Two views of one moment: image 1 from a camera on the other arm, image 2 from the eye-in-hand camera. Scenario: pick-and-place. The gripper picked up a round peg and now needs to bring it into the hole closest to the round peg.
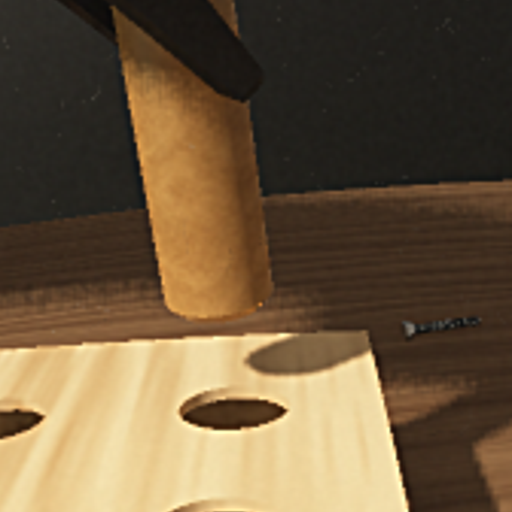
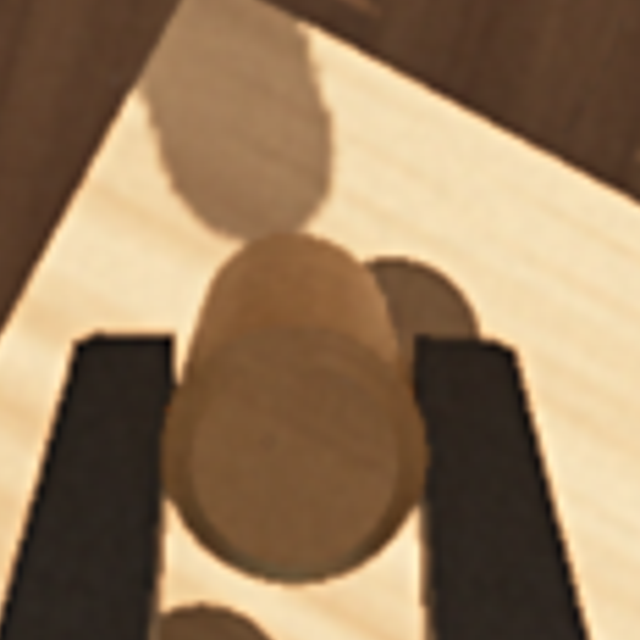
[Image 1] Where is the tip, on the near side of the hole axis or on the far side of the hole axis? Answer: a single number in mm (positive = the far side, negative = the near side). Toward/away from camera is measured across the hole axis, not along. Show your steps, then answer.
Tip at (220, 305), hole at (234, 407)
Gap along the axis ≈ 13.9 mm
Pushed straight in, it lands at (226, 386)
Its miss has a component of 21.3 px to the far side
Scale that way ≈ 2.36 px/mm
Offset = 21.3 / 2.36 = 9.0 mm
Final answer: 9.0
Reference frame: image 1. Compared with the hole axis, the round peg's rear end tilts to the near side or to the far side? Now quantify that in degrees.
Near side, 7°
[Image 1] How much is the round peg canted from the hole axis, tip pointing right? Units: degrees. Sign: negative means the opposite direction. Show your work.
Tip at (220, 305)
30 mm back along its center line: (192, 123)
If it were straight, that would be at (205, 118)
The difference has a component of 13.3 px left
At about 6.79 px/mm, that's 13.3 / 6.79 = 2.0 mm
Its rear end leans asin(2.0 / 30) = 4° that way, so its tip points right
Final answer: 4
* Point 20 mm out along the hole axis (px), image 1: (225, 283)
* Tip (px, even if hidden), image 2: (292, 323)
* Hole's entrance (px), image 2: (392, 345)
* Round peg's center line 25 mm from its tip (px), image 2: (293, 377)
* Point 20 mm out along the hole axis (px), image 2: (386, 361)
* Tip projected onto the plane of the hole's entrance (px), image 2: (304, 315)
